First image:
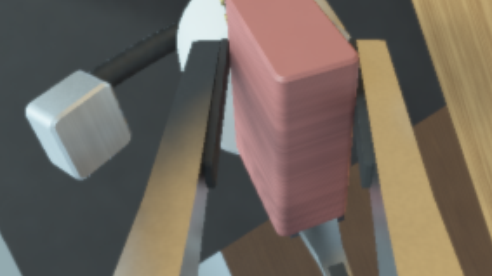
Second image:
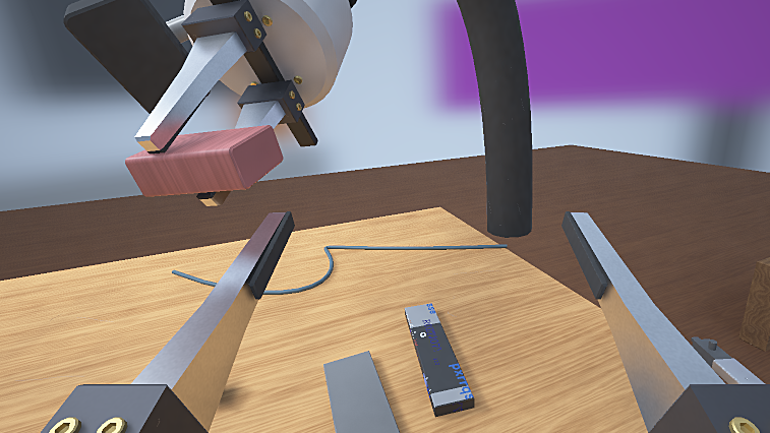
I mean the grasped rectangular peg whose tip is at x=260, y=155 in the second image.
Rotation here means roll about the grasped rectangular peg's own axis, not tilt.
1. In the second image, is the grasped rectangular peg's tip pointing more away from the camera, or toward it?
toward
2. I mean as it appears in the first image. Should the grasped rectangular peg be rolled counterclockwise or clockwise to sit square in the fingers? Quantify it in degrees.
23° clockwise
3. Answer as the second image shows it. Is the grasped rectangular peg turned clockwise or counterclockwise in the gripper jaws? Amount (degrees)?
23° clockwise
